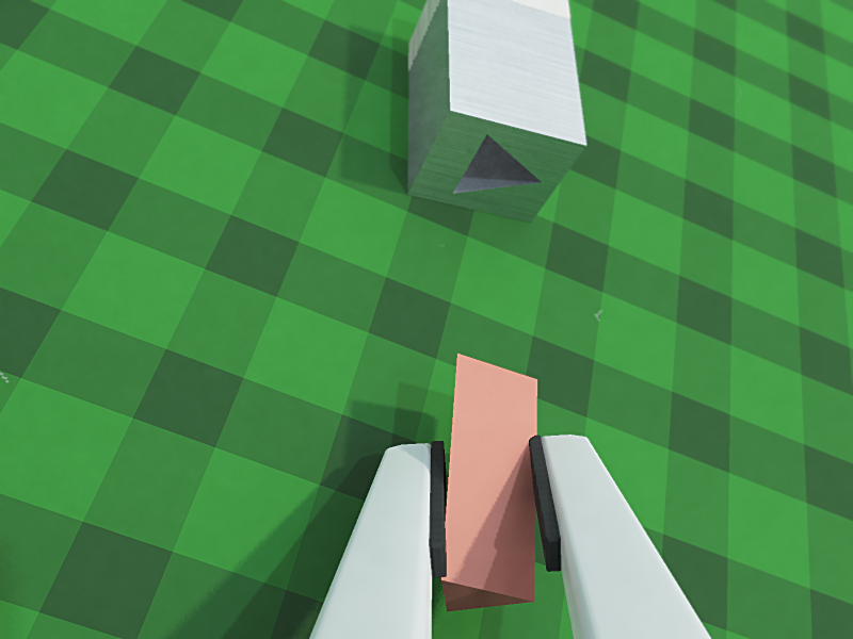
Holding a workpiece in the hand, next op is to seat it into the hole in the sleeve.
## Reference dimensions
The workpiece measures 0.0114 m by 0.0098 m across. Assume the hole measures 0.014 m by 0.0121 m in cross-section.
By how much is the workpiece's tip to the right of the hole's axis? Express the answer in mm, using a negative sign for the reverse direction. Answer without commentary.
-2.6

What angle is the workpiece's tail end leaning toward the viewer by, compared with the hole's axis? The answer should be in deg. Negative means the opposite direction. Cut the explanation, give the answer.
2

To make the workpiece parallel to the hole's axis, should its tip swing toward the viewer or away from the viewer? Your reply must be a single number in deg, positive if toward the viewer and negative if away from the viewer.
2

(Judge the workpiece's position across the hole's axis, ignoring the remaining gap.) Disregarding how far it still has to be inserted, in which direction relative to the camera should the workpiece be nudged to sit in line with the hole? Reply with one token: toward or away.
away

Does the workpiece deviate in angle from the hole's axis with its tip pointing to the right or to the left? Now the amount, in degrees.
5 degrees right

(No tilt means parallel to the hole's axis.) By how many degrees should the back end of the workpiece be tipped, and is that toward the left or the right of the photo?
5°, toward the right.

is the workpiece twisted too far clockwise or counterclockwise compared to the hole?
counterclockwise

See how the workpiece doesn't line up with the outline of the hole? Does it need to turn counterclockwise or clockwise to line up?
clockwise

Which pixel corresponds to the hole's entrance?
x=493, y=170

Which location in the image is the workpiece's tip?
x=485, y=377

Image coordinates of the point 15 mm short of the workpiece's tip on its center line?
x=479, y=488

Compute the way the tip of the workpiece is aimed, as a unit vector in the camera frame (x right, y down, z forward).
[0.08, -0.82, 0.56]

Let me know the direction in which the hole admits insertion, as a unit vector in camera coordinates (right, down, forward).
[0.00, -0.84, 0.54]

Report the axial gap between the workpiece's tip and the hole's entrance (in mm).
37.8

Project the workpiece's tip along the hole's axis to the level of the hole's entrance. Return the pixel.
x=475, y=155
